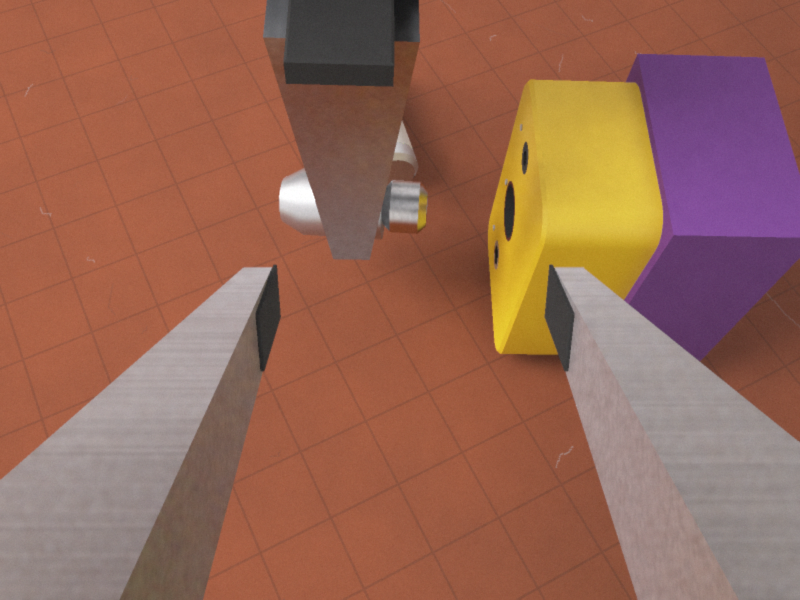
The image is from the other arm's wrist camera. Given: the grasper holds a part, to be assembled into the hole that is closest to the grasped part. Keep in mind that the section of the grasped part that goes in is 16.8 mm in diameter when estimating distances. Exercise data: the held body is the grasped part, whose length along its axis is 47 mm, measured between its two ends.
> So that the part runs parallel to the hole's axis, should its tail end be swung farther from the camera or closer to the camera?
closer
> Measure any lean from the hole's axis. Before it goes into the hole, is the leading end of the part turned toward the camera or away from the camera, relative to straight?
toward
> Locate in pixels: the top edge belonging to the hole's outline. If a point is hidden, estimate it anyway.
[510, 184]
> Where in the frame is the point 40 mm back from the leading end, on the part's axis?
[304, 200]
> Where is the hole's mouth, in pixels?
[509, 211]
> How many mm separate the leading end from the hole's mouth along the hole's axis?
26.8 mm
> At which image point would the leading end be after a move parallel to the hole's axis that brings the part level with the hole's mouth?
[508, 210]
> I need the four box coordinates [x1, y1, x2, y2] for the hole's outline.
[504, 184, 514, 238]
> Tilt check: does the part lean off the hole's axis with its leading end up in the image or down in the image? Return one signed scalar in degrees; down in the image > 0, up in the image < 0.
2
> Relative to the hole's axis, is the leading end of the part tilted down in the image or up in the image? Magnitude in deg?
down, 2°
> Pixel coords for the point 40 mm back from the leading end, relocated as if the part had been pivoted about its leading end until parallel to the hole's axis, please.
[302, 205]
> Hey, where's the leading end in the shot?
[426, 208]
